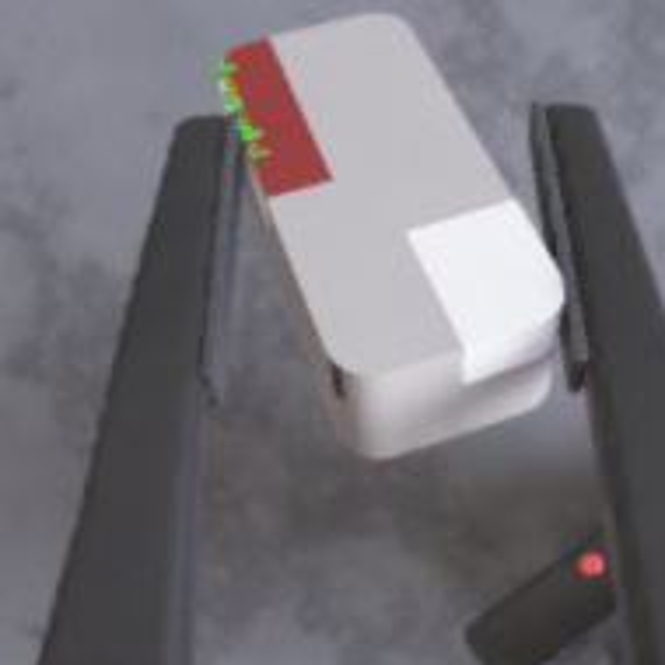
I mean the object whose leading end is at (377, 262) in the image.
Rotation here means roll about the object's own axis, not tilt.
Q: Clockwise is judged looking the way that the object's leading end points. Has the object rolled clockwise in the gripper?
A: no

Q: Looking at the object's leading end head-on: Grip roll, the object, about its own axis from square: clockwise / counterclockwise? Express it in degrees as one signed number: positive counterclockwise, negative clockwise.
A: -18.6
